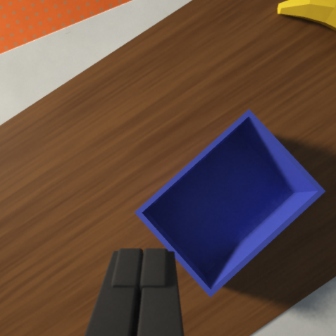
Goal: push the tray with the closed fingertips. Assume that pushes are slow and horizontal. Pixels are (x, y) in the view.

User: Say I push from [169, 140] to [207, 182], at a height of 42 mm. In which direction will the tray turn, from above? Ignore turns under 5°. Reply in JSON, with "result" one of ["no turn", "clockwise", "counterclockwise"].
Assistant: {"result": "no turn"}
